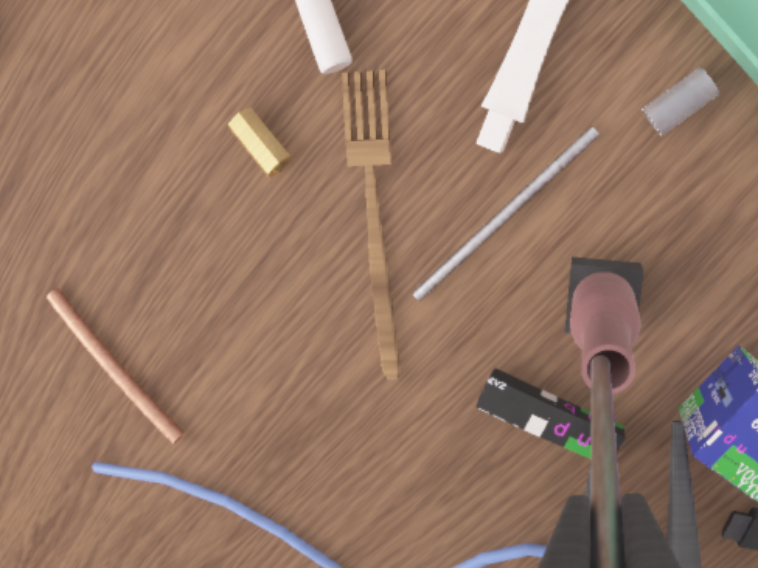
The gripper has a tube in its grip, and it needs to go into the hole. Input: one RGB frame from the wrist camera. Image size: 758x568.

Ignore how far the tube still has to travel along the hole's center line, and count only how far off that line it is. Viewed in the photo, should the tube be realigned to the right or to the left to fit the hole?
Right

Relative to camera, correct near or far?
Far
